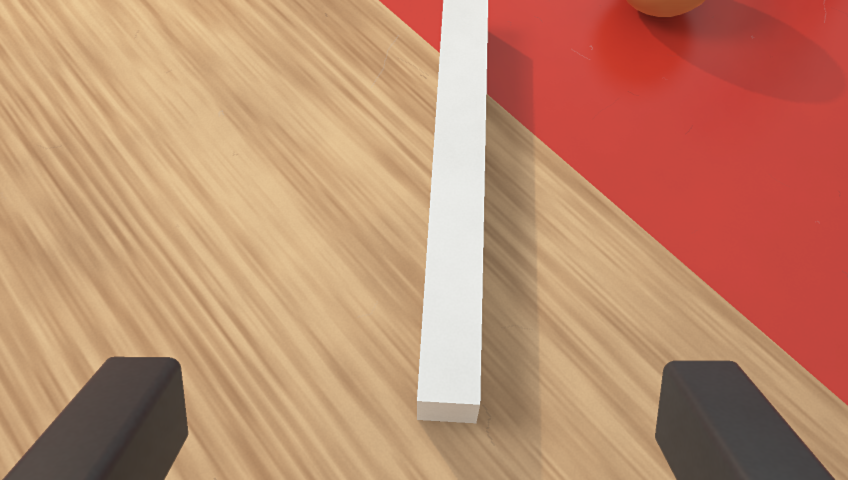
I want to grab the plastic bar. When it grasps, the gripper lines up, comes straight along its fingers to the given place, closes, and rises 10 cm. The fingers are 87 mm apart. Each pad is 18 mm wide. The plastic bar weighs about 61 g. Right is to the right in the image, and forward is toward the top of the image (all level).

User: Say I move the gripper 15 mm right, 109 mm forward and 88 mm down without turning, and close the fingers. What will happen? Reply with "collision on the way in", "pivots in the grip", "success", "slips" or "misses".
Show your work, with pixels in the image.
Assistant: Open fingertips: (343, 189) and (581, 191)
Their height above the table: 19 mm
Way in: clear.
The fingers overlap it by 10 mm from their tips.
Width at the pads: 19 mm
Once gripped, the pads press on it head-on.
Weight: about 61 g
Center of mass: (457, 177)
The pads can hold that.
Answer: success

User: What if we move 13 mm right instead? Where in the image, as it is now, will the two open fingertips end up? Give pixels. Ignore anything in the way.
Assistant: (255, 396) and (724, 399)

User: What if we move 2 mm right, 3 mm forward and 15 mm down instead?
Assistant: (220, 407) and (645, 410)
